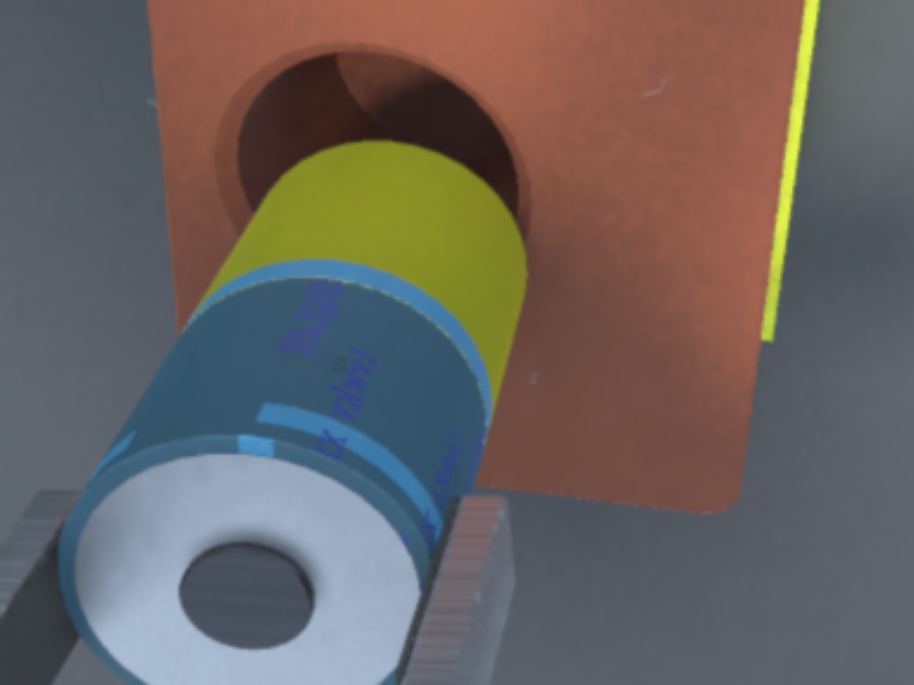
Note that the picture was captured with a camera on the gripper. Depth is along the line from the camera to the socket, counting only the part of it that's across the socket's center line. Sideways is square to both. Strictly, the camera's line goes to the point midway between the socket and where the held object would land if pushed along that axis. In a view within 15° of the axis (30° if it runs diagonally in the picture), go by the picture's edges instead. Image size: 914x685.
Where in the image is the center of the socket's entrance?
[373, 187]
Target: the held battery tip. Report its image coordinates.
[391, 262]
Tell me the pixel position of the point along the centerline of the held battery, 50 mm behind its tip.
[282, 515]
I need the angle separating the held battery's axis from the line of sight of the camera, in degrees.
31°
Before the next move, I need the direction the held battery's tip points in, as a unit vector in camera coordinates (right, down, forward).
[-0.05, -0.45, 0.89]
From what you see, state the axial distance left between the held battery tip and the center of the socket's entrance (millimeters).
5 mm
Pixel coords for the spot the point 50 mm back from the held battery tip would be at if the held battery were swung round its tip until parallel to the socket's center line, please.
[245, 538]
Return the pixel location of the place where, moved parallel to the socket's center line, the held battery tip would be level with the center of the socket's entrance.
[401, 242]
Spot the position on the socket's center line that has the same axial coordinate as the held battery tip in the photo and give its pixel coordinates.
[362, 206]
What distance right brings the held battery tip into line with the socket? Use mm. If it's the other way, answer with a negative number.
-6
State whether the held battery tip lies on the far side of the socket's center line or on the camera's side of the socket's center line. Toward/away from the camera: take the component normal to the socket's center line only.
Far side
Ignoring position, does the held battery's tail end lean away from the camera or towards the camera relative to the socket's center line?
Towards
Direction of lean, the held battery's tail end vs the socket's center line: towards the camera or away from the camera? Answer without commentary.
Towards
